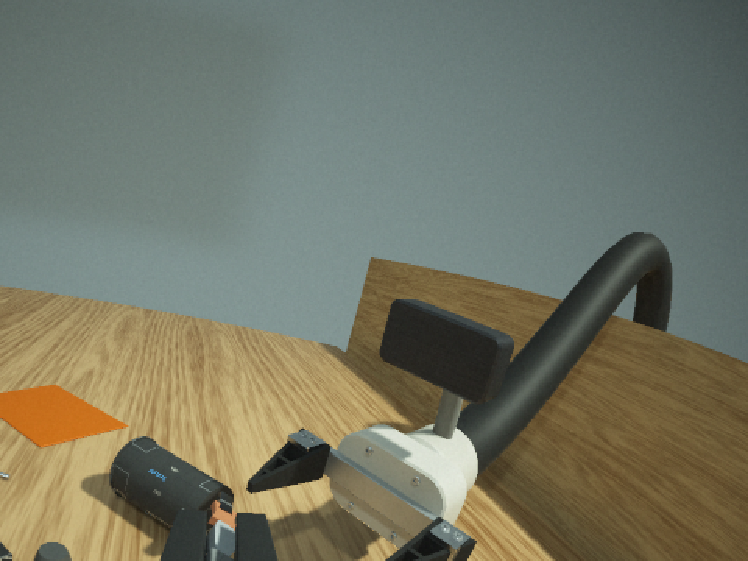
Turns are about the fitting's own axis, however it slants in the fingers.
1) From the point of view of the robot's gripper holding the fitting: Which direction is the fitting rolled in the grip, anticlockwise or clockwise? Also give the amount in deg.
30 degrees clockwise

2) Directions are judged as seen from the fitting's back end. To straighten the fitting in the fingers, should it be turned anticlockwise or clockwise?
anticlockwise

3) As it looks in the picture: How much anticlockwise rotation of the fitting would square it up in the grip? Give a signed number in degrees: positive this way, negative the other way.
30

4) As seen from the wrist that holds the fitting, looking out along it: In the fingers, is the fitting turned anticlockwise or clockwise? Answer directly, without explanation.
clockwise
